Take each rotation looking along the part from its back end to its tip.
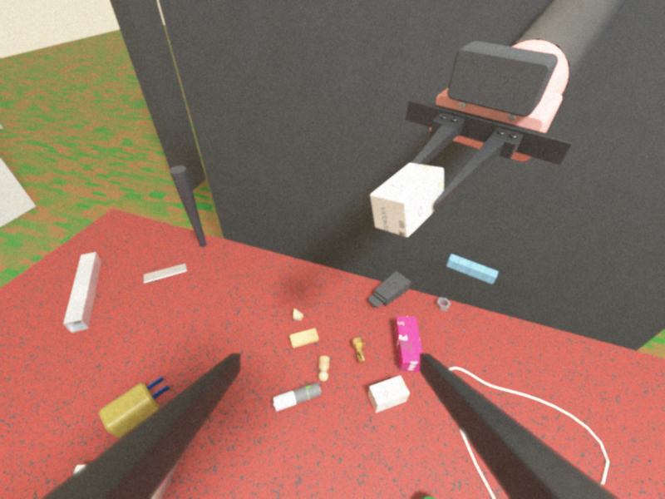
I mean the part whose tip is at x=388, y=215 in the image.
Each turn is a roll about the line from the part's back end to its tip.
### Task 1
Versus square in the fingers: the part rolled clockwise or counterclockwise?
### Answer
clockwise
